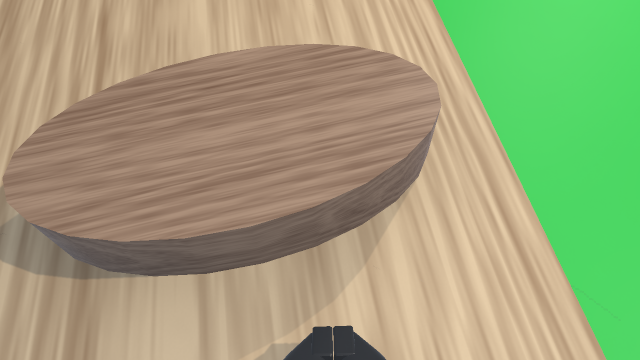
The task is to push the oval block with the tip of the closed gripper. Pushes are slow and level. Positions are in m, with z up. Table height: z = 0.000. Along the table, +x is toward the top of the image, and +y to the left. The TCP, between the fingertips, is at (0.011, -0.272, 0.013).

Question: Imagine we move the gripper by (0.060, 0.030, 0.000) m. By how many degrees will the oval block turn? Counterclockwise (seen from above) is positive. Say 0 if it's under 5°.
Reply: 0

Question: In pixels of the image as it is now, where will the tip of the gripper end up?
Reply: (251, 182)

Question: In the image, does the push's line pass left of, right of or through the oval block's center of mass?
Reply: Through it
